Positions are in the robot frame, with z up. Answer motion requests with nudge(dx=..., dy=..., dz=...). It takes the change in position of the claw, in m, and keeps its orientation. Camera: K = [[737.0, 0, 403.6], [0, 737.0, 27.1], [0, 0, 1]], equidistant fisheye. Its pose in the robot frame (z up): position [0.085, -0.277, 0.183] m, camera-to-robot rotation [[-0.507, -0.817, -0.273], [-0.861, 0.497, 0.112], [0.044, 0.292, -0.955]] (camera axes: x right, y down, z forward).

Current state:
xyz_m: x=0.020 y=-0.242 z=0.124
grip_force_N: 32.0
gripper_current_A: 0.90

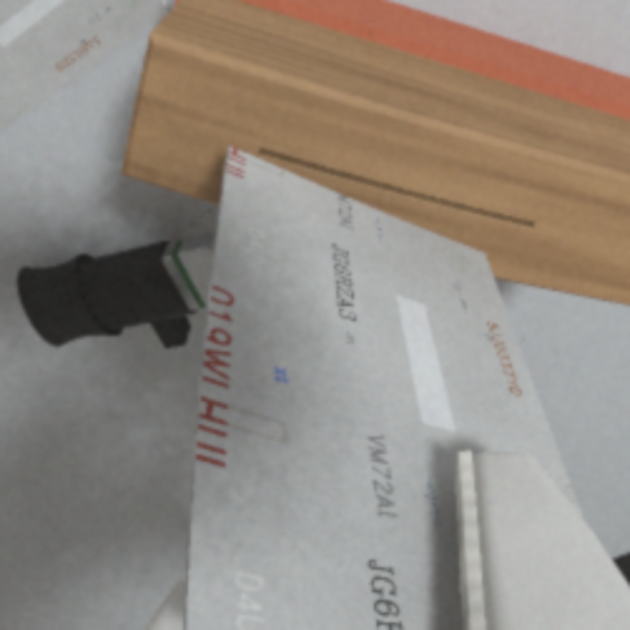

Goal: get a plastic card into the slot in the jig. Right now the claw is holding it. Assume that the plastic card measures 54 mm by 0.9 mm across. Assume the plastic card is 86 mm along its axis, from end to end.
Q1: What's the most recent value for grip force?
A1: 32.0 N
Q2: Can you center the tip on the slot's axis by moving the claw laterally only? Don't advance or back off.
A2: nudge(dx=-0.003, dy=-0.006, dz=0.000)
